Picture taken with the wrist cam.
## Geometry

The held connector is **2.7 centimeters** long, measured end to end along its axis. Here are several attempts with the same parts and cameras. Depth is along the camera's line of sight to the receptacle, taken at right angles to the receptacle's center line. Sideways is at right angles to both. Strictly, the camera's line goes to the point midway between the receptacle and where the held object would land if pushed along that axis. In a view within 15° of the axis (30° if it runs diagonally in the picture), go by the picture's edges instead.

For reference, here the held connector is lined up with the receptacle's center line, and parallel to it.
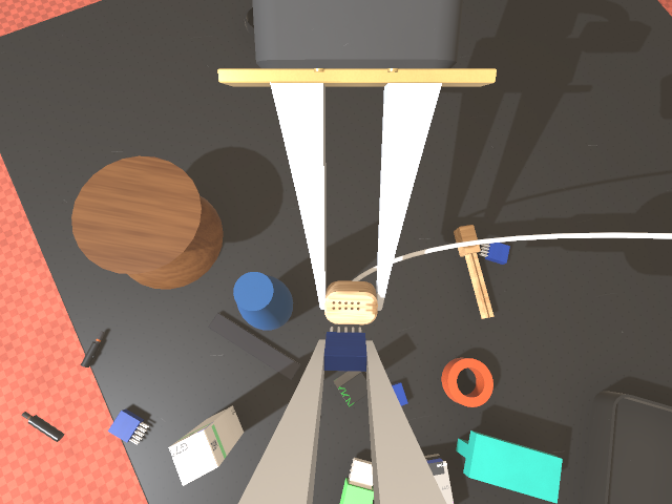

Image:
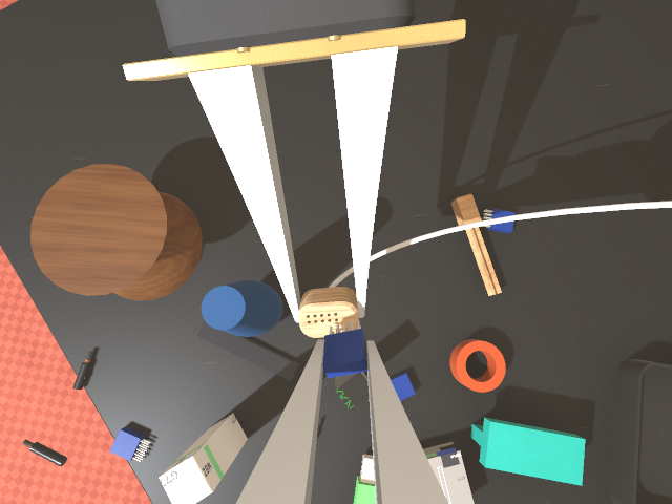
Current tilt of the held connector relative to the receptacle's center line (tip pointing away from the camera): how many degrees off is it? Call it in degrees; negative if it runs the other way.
-7
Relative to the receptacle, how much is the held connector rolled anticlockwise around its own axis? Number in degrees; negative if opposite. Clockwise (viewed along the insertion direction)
9
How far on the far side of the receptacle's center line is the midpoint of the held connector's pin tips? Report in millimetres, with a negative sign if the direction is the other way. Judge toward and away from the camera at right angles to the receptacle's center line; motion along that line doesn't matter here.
2.1
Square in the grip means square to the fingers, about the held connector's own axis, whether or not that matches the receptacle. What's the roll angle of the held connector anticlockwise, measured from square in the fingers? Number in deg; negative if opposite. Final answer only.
15
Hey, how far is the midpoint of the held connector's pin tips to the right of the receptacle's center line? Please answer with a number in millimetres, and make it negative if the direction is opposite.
11.7

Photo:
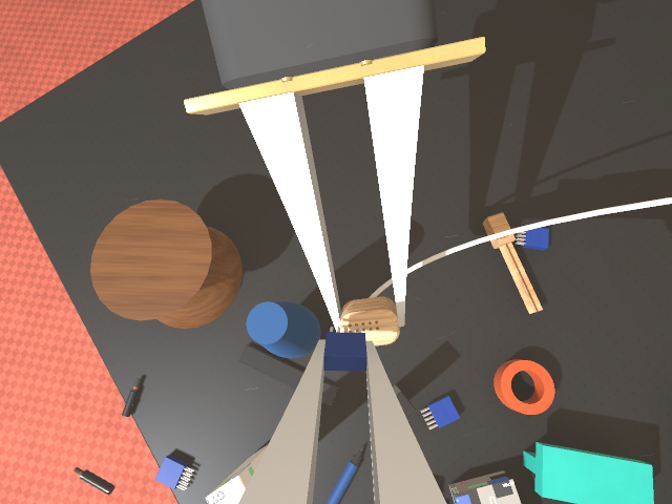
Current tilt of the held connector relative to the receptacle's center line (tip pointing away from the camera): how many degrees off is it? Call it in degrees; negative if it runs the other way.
-1
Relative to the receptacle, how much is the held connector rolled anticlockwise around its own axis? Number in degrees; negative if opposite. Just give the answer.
-10
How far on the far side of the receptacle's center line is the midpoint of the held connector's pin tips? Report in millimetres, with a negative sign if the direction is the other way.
-0.6
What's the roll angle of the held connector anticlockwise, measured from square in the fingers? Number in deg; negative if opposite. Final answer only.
0
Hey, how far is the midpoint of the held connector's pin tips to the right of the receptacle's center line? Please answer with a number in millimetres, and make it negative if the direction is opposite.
-8.8

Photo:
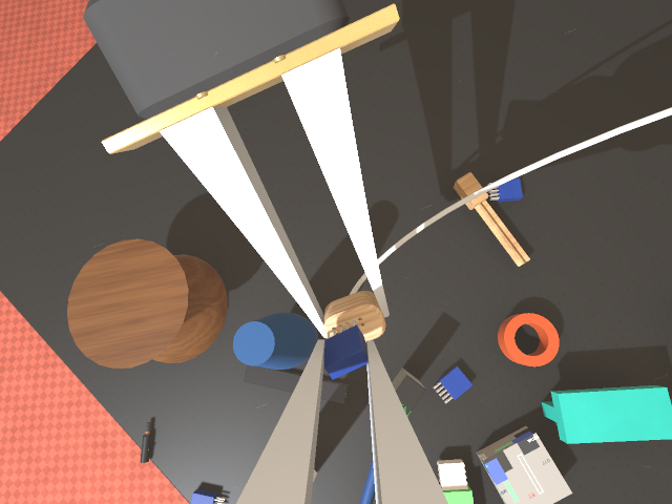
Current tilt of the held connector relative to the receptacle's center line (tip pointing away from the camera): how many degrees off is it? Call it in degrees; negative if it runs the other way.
-2
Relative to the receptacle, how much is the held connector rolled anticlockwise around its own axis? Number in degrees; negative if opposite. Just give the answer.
6
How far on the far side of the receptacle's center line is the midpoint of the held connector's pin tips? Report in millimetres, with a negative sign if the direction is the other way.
1.1
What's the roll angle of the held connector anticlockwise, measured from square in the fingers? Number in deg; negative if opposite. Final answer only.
28
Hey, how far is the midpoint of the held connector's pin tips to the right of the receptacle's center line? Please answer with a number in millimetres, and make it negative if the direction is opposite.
-3.1

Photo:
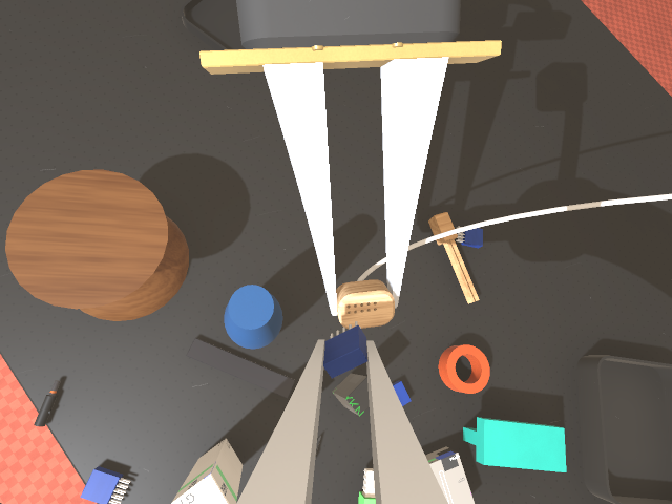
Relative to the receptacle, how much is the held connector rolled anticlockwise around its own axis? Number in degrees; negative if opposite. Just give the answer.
27
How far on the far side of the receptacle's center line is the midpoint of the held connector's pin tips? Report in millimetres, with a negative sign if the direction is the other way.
3.3
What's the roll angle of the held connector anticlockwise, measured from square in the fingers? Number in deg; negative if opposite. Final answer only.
31
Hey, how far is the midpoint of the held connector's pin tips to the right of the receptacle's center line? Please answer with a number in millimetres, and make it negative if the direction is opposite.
-12.1

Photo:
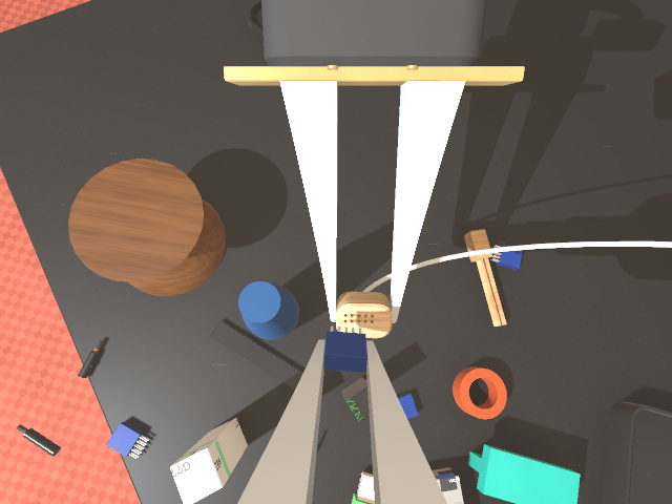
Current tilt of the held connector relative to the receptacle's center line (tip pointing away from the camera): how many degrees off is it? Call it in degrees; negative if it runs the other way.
0
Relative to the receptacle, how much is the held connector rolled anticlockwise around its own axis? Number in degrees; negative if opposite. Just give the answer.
-4
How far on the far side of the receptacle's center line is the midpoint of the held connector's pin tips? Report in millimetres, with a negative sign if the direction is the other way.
-0.8
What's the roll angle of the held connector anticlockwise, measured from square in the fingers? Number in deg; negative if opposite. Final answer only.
-4
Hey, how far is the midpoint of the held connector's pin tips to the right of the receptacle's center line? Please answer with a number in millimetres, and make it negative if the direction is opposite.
-6.8
